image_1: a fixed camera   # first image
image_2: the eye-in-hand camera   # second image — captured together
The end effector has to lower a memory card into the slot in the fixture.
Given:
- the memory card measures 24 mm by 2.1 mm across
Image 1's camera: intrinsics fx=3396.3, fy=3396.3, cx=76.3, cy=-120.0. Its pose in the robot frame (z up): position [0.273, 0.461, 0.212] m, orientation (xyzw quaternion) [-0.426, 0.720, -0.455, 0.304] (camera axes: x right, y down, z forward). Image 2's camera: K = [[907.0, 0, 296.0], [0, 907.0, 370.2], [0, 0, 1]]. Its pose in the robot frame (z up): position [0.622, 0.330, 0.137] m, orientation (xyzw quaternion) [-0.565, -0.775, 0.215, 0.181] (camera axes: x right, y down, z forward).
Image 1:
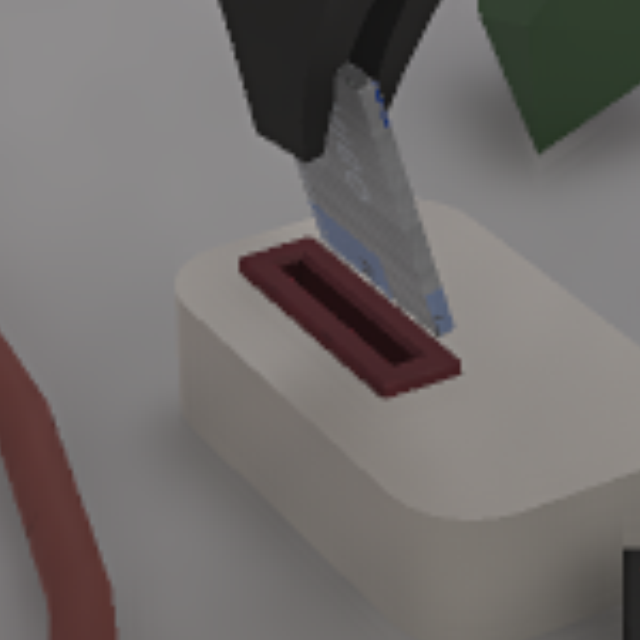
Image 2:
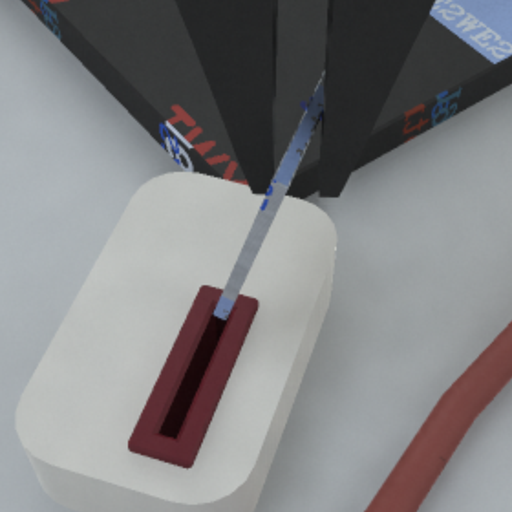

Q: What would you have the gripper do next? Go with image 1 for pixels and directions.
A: Swing the memory card's back end 13.9 degrees to the right and 7.9 degrees further from the camera, pivoting on its lower end. Move the memory card 4 mm to the left and 14 mm further from the camera. Then guide it straight in.
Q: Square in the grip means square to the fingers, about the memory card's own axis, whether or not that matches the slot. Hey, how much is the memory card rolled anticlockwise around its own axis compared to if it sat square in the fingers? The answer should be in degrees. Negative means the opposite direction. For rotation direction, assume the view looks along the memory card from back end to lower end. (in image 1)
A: -17.3
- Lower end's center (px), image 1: (386, 283)
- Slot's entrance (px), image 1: (346, 306)
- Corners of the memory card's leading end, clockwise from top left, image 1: (321, 239), (338, 229), (455, 329), (438, 339)
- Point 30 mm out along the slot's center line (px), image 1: (341, 63)
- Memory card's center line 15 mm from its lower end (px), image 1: (350, 171)
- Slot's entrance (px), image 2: (196, 367)
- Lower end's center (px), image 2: (247, 258)
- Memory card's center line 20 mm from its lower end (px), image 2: (284, 177)
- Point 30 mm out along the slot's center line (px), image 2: (183, 240)
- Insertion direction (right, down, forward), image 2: [-0.04, 0.54, 0.84]
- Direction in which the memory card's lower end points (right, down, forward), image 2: [-0.29, 0.44, 0.85]
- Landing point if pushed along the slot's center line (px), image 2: (247, 302)
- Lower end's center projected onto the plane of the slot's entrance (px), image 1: (388, 375)
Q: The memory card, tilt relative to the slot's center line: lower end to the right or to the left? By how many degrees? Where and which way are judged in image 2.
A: 14.5 degrees left
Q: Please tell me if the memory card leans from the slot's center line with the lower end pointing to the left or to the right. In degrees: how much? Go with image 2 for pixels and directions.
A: 14.5 degrees left
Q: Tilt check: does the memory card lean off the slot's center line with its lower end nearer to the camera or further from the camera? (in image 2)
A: Further
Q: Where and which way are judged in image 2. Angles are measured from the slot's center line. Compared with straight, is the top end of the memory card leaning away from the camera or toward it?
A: Toward
